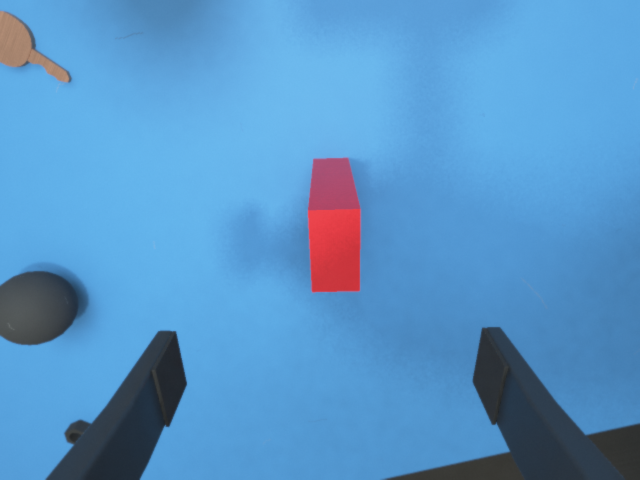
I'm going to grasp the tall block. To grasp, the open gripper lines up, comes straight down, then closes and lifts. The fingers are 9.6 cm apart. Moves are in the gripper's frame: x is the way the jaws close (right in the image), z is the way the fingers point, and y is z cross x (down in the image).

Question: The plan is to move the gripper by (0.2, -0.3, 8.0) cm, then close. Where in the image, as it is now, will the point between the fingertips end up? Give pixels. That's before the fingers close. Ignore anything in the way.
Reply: (330, 244)

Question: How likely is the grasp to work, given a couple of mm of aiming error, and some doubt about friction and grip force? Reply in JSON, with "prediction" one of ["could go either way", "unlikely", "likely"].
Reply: {"prediction": "likely"}

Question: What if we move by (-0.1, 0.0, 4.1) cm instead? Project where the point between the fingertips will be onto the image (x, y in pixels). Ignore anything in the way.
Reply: (325, 290)

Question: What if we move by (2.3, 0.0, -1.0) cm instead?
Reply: (405, 378)

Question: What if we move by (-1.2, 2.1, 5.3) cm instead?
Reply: (301, 315)

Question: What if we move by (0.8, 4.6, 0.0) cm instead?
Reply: (351, 452)

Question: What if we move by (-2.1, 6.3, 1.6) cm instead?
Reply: (281, 448)

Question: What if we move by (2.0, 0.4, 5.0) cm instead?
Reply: (371, 287)

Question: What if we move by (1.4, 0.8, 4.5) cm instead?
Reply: (360, 300)

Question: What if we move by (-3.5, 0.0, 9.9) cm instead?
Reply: (263, 235)
